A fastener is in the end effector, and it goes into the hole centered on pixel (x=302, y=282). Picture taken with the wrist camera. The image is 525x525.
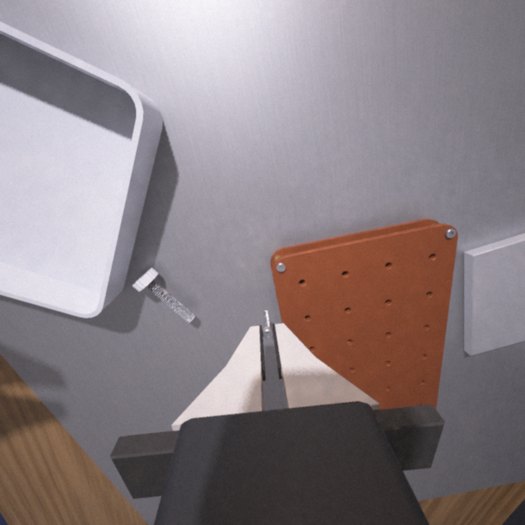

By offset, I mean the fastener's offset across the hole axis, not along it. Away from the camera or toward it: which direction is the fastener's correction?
Toward the camera.
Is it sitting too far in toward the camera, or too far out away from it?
Too far out away from it
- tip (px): (265, 312)
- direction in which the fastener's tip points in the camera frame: [-0.04, -0.38, 0.92]
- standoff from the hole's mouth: 1.4 mm
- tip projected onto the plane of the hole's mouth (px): (265, 311)
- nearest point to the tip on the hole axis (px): (302, 284)
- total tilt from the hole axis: 0°
